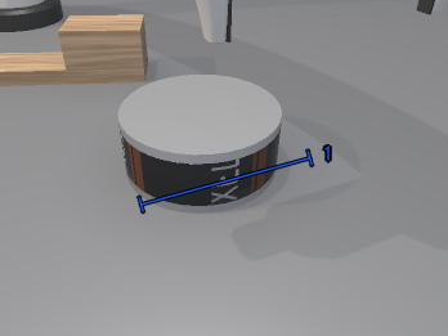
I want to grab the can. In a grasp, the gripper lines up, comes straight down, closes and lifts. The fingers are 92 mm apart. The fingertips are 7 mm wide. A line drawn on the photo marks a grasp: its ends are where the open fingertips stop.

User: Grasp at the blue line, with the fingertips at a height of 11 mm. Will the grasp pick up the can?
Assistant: No
